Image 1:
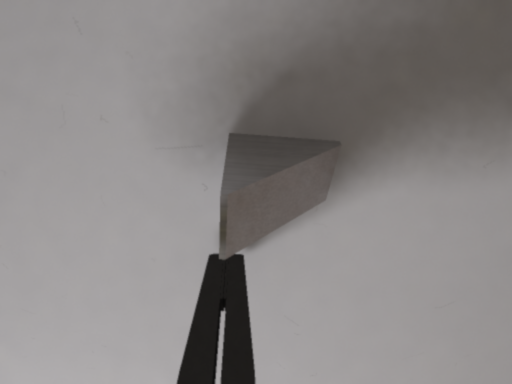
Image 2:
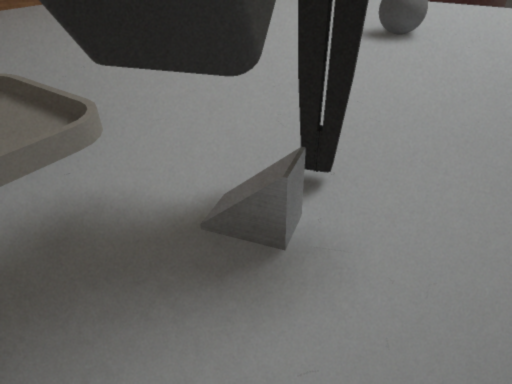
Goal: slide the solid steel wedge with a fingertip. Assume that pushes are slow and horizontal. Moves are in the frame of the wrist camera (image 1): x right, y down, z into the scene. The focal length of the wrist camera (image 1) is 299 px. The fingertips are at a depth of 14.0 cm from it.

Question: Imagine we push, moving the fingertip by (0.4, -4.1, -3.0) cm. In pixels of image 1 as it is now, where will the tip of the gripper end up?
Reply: (230, 165)

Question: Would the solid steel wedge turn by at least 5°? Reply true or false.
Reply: true
